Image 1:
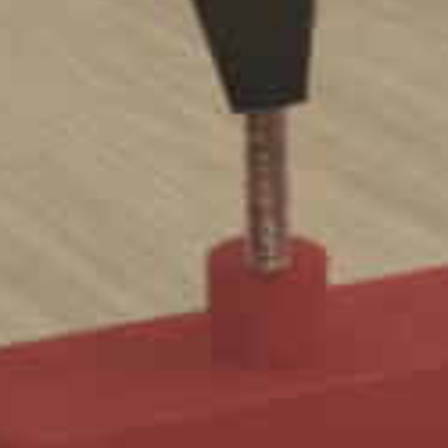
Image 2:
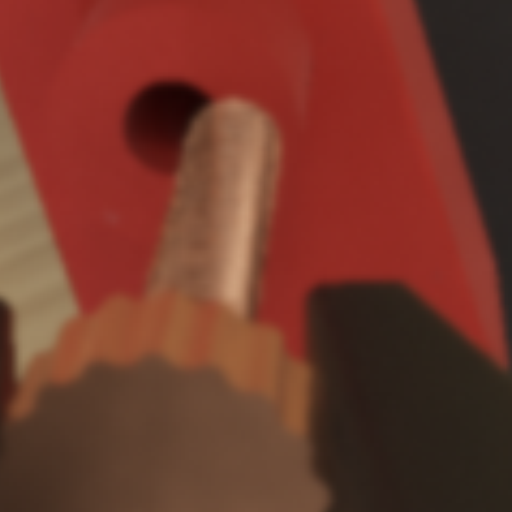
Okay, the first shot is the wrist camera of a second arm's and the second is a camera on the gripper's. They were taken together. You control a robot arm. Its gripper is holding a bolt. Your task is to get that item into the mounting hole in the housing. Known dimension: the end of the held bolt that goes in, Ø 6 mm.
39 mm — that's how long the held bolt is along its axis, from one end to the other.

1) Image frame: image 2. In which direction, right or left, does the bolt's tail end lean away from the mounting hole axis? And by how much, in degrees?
0.6 degrees right
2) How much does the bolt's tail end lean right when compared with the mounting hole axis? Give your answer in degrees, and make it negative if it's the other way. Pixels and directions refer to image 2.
0.6
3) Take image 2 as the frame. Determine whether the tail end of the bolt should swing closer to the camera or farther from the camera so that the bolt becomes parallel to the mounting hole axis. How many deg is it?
0.6 degrees closer
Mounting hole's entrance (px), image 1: (267,257)
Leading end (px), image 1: (267,261)
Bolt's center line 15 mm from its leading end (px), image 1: (265,157)
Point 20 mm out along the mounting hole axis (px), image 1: (266,118)
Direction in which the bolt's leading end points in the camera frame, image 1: [0.01, 0.89, 0.46]
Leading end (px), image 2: (234,142)
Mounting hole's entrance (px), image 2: (172,127)
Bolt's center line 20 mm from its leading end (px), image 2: (203,292)
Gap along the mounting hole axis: 1 mm
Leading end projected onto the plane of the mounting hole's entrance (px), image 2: (236,134)
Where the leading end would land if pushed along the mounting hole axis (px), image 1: (267,270)
